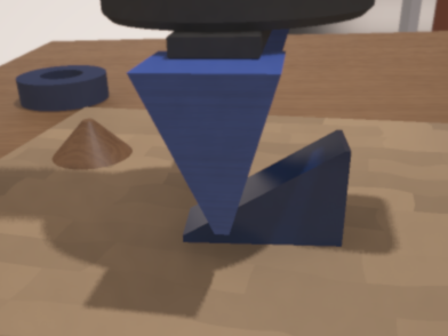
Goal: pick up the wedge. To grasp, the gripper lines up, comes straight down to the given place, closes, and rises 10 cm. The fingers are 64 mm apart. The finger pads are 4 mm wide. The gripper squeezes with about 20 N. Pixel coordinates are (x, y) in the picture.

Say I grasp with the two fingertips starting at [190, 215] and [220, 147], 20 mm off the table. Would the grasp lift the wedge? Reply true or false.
false
